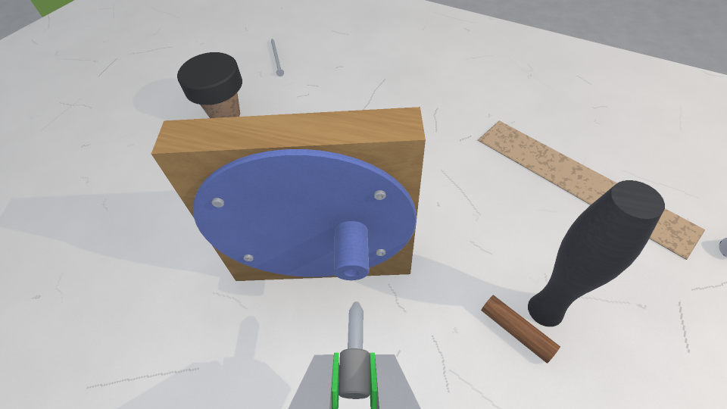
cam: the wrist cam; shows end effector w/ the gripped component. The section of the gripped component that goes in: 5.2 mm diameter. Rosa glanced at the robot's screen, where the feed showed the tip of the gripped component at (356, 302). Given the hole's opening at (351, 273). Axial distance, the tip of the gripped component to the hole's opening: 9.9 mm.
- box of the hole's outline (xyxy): [344, 269, 358, 276]
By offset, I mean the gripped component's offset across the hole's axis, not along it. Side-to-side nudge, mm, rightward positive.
-2 mm
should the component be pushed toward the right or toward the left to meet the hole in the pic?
toward the left
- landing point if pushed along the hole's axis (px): (356, 277)
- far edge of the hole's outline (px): (351, 276)
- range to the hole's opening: 15.4 cm
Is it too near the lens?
No
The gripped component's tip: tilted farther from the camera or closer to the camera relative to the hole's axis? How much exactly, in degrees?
0°
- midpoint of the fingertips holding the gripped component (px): (354, 368)
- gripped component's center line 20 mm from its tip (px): (354, 359)
